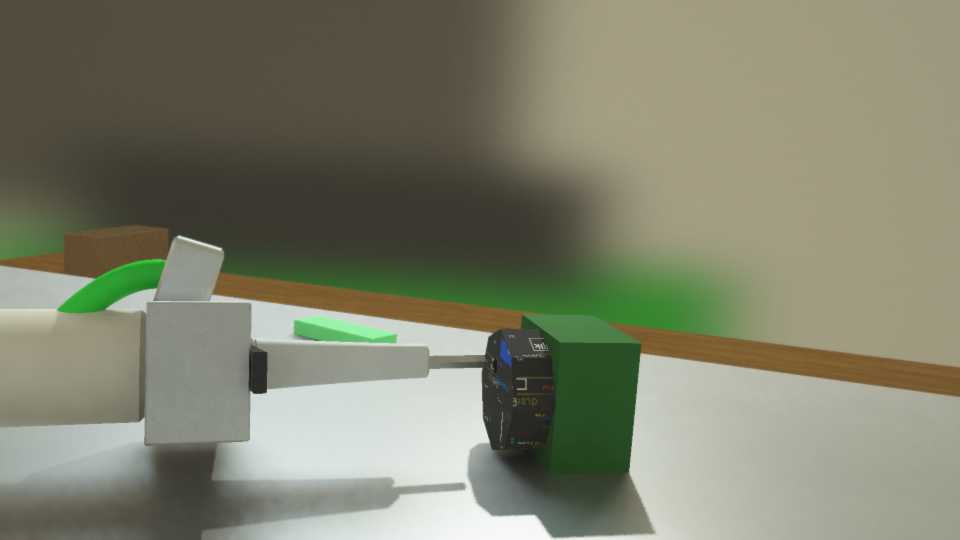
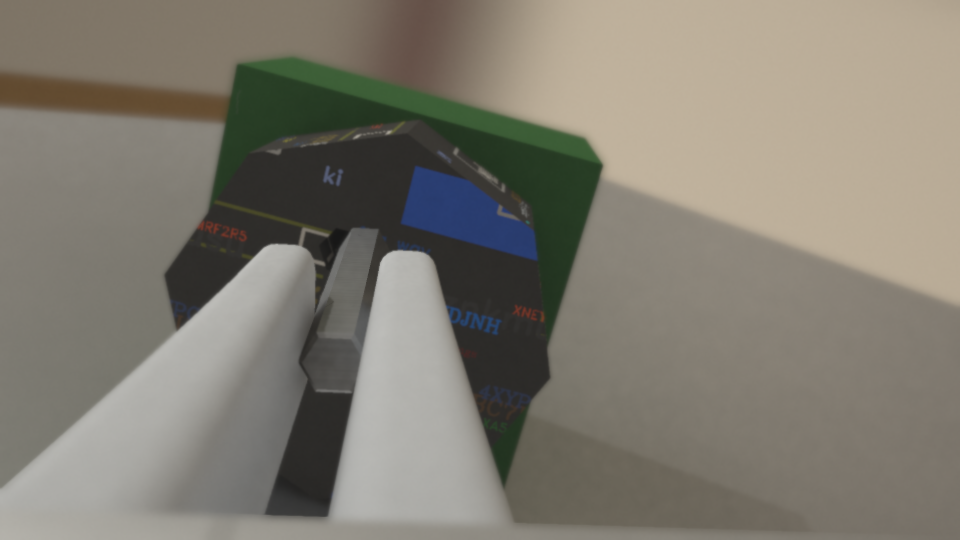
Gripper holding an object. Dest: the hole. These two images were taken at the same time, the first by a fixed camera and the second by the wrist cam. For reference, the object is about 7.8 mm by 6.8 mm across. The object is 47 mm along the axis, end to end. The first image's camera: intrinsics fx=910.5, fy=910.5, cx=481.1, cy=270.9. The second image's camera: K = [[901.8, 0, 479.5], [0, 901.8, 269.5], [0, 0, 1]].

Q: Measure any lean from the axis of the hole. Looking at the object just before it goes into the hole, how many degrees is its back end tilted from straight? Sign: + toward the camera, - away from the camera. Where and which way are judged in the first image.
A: +5°
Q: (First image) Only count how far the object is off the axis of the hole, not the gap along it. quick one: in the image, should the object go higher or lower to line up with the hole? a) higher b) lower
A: b
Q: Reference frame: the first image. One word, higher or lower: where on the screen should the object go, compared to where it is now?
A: lower
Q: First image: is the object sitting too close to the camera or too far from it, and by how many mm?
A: too close to the camera, 4.8 mm
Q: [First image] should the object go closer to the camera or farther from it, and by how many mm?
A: farther from the camera, 4.8 mm
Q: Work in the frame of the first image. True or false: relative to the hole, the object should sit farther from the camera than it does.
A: True
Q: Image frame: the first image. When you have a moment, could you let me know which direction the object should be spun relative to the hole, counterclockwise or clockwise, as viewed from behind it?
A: Clockwise
